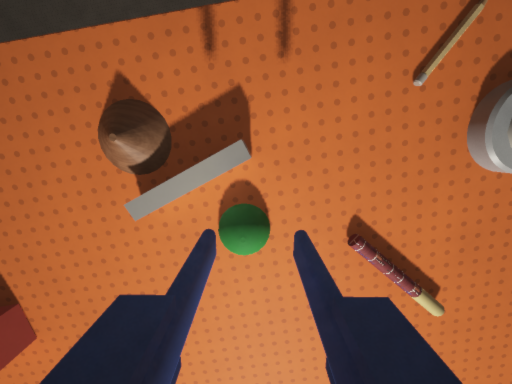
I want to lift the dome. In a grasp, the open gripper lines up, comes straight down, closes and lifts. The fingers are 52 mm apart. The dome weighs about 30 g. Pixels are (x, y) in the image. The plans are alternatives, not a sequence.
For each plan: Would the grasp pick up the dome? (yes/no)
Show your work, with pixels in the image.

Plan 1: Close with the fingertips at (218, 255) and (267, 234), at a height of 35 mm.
Way in: clear.
Between the pads: nothing. They close 6 mm short of it.
Answer: no

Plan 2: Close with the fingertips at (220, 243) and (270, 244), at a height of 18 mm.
Way in: clear.
The fingers overlap it by 11 mm from their tips.
They meet a corner or a slope.
That's too steep for friction to hold.
Answer: no
